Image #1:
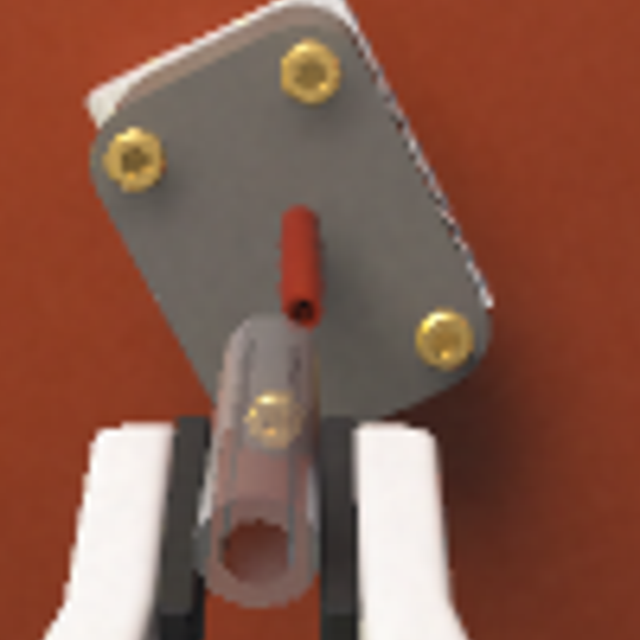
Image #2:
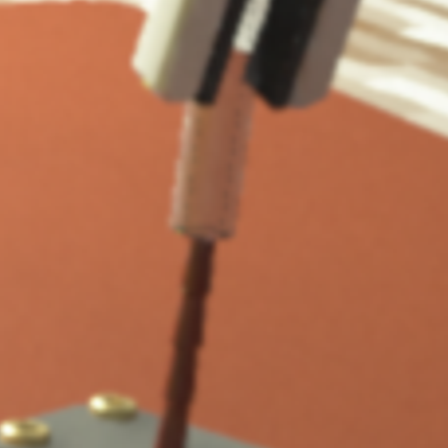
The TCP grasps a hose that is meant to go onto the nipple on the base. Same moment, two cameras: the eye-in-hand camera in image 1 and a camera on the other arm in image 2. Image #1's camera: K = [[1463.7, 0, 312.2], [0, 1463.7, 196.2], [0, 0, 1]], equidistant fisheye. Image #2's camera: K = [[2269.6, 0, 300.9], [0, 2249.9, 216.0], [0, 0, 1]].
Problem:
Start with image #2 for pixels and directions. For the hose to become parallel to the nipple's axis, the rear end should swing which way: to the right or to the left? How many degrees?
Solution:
0.8 degrees right
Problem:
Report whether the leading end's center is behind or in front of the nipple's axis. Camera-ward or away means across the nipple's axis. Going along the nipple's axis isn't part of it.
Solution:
in front
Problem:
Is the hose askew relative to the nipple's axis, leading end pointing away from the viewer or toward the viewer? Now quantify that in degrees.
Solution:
0.4 degrees away
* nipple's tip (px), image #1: x=302, y=312
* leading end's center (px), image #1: x=272, y=358
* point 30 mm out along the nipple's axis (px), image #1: x=306, y=454
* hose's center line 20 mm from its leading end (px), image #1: x=264, y=452
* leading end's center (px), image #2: x=202, y=232
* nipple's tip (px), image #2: x=203, y=237
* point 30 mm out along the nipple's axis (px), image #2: x=239, y=1
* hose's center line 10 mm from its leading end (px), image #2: x=213, y=153
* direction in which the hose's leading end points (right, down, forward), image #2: [-0.14, 0.97, 0.19]
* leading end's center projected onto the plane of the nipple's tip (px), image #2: x=200, y=244
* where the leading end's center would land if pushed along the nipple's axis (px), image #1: x=272, y=352
